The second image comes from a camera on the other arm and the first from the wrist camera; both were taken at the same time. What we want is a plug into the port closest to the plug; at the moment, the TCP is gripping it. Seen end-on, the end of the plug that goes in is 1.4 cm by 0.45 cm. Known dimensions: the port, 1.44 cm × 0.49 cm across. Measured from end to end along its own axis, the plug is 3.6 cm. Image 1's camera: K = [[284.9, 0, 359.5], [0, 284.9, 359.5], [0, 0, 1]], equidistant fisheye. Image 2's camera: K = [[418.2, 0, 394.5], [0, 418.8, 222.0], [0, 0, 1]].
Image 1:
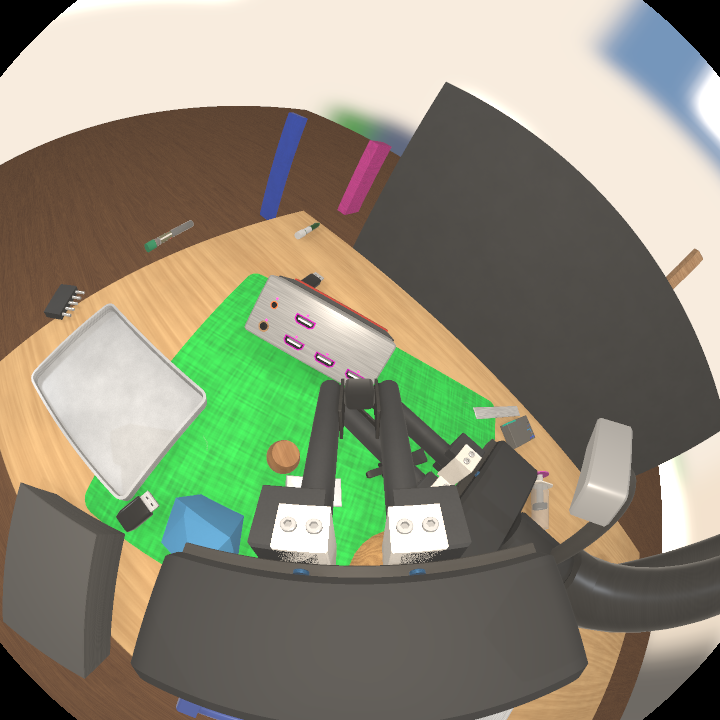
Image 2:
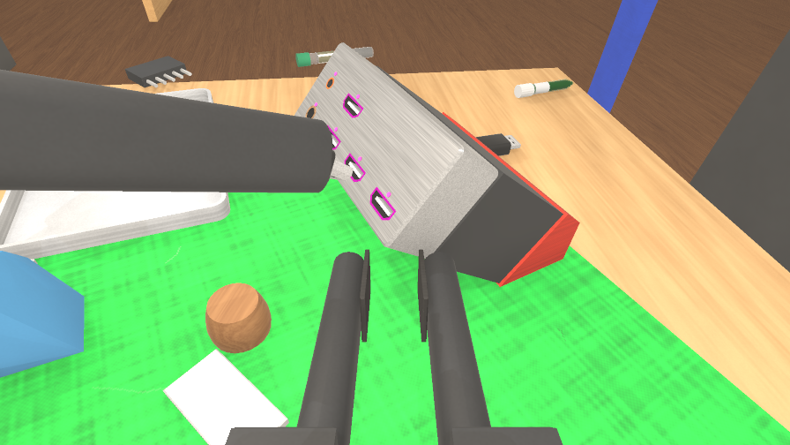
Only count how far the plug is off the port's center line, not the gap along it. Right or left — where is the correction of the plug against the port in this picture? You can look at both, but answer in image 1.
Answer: Left
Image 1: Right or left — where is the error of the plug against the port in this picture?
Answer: Right
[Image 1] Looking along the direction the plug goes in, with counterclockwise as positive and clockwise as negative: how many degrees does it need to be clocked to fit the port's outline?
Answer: -30°
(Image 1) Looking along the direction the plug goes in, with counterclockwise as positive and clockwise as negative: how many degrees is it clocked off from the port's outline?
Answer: 30°
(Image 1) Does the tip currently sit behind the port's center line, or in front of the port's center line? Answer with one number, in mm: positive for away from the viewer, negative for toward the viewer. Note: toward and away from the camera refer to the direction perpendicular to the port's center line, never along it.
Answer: -4
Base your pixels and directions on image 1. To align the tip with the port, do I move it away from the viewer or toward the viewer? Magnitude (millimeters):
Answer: away, 4 mm
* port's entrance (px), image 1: (354, 377)
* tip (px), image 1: (358, 381)
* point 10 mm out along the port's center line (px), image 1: (354, 381)
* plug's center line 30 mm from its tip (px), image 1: (359, 398)
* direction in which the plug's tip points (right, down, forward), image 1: [-0.02, -0.23, 0.97]
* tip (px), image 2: (339, 173)
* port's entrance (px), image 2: (381, 205)
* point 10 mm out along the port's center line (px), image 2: (362, 198)
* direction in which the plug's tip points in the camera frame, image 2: [0.65, 0.22, 0.72]
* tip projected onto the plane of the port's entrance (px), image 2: (389, 195)
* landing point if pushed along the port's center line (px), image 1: (358, 371)
